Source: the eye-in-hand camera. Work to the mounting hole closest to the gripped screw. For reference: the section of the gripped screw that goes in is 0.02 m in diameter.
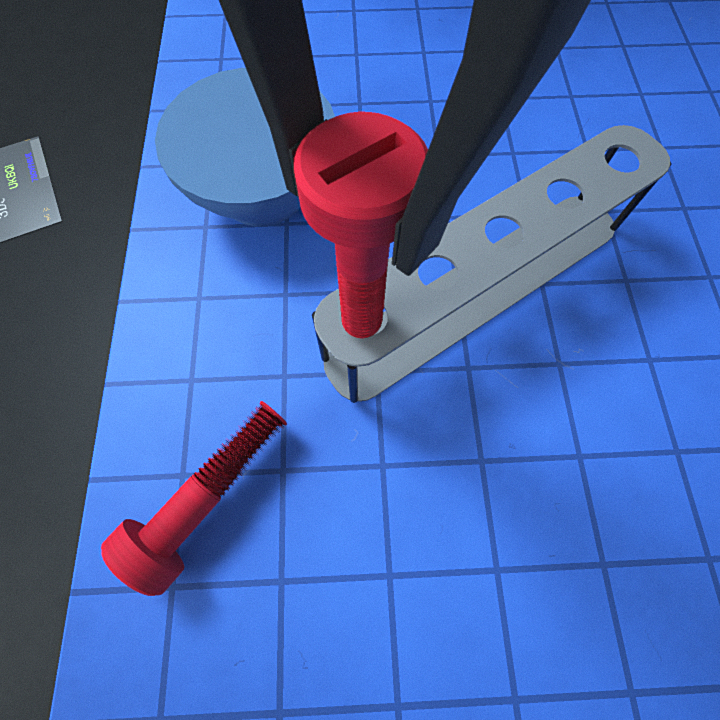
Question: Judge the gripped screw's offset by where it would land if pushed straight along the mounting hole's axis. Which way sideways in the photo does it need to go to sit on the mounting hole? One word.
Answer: right
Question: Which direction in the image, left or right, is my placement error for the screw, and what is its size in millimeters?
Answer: Left, 2.3 mm
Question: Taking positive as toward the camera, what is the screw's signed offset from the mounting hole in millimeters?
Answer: +2.6 mm
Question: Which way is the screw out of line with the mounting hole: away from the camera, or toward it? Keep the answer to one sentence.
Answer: It is out of line toward the camera.
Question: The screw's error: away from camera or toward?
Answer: Toward the camera.
